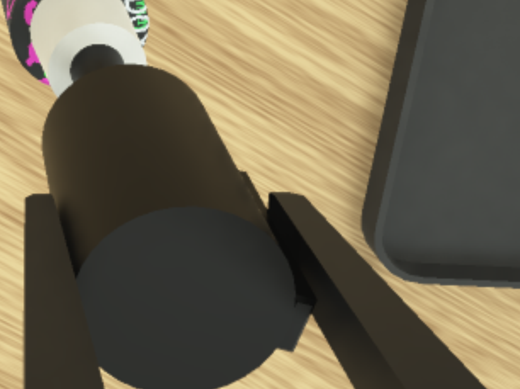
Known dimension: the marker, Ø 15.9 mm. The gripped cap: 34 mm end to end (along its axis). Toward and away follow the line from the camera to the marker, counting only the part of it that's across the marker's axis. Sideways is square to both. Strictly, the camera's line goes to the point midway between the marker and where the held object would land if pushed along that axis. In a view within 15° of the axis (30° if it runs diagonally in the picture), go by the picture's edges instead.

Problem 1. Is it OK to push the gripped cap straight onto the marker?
Yes. It's lined up and straight, so push it straight on.
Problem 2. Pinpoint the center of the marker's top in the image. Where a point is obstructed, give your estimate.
(111, 100)
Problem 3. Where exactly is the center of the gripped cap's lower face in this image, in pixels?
(125, 140)
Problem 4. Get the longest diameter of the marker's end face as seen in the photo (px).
36 px
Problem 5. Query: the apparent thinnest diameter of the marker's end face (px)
32 px
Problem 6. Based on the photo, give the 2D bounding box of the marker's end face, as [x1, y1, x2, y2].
[93, 84, 128, 116]
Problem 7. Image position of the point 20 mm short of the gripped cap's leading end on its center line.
(154, 224)
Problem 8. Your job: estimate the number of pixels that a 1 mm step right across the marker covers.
7.5
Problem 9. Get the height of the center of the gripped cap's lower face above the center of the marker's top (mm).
11.8 mm
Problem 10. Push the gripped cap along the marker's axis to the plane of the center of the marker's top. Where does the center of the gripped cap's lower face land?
(108, 100)
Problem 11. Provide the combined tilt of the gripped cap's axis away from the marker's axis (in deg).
2.1°
